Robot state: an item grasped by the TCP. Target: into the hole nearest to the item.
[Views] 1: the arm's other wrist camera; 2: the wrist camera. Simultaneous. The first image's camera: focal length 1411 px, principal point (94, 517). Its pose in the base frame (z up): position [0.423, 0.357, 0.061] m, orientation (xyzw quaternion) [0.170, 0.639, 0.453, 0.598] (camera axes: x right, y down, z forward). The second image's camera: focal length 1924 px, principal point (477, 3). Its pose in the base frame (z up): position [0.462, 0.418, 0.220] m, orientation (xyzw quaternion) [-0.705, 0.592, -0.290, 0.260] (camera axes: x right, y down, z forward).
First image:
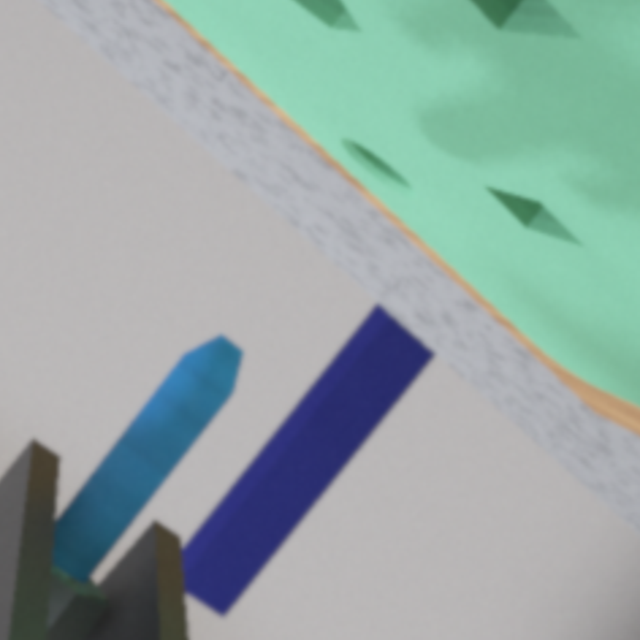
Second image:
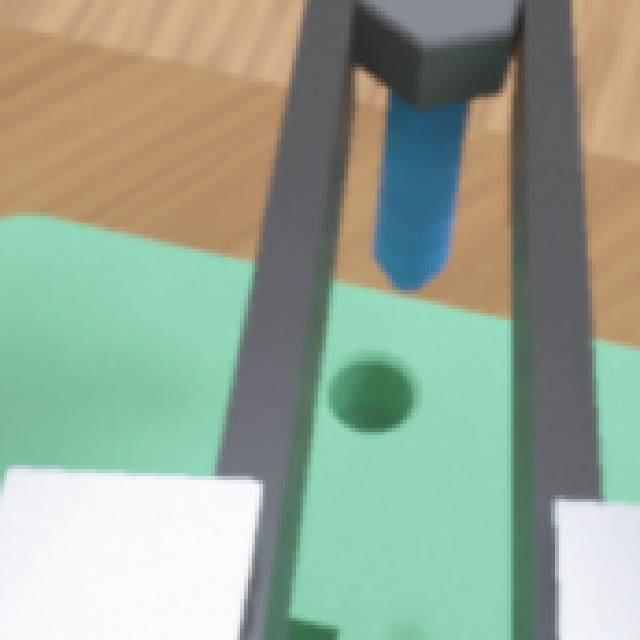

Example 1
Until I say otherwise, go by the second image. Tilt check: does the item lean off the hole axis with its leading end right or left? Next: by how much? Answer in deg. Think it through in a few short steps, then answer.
Leading end at (407, 278)
30 mm back along its center line: (430, 88)
If it were straight, that would be at (430, 86)
The difference has a component of 0.3 px left
At about 10.46 px/mm, that's 0.3 / 10.46 = 0.0 mm
Its tail end leans asin(0.0 / 30) = 0° that way
So: 0 degrees
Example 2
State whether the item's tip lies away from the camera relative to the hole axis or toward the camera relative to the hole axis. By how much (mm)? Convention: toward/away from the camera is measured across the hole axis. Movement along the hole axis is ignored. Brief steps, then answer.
The second image: leading end at (407, 278), hole at (371, 392)
The first image: leading end at (232, 342), hole at (378, 168)
Let g be the gap along the axis, d the offset away from the second image's camera, and s the offset to the right in the second image
s ≈ 2.6 mm
In the second image it looks 12.1 mm out along the axis: 0.56 g + 0.83 d - 0.01 s = 12.1
In the first image it looks 27.1 mm out along the axis: 0.98 g + 0.17 d - 0.06 s = 27.1
Solving: g = 28.6 mm, d = -4.7 mm
So: 4.7 mm toward
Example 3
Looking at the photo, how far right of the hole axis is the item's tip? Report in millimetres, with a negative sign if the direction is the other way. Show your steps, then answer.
Leading end at (407, 278), hole at (371, 392)
Gap along the axis ≈ 28.6 mm
Pushed straight in, it lands at (389, 429)
Its miss has a component of 21.9 px right
Scale that way ≈ 8.49 px/mm
Offset = 21.9 / 8.49 = 2.6 mm
So: +2.6
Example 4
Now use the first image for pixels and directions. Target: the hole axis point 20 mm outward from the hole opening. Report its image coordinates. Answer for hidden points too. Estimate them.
(279, 295)
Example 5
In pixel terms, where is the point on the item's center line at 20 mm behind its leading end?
(135, 468)
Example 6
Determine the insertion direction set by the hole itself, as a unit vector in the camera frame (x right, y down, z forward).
[0.61, -0.78, -0.13]
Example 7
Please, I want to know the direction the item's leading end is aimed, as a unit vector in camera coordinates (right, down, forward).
[0.61, -0.79, -0.11]
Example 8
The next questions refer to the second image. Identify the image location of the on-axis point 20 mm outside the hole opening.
(382, 289)
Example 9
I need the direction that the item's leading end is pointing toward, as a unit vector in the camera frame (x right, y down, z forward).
[-0.10, 0.70, 0.71]
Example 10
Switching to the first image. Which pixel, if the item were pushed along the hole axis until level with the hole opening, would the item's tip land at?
(377, 157)
